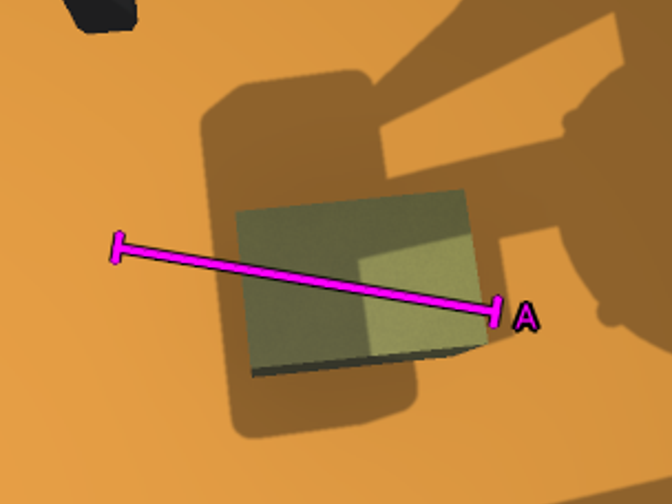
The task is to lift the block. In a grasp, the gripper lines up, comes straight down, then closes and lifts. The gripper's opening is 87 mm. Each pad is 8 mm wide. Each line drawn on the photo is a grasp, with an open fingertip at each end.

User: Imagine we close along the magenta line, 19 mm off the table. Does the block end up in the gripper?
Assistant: Yes
